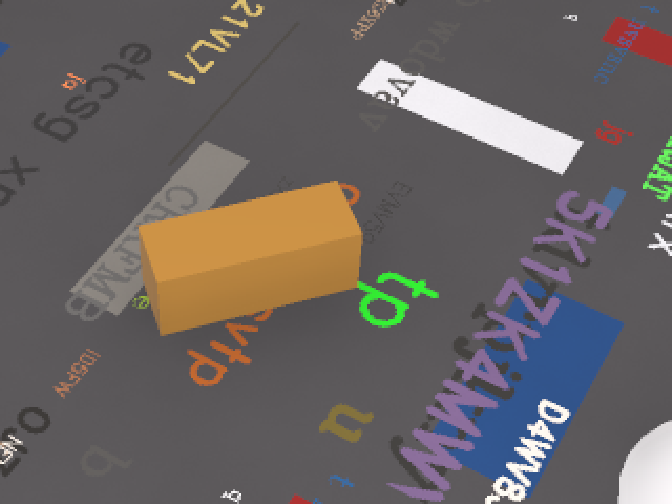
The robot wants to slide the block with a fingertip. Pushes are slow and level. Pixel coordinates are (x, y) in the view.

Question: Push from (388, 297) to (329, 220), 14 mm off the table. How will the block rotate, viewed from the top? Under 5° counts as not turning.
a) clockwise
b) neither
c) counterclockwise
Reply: c
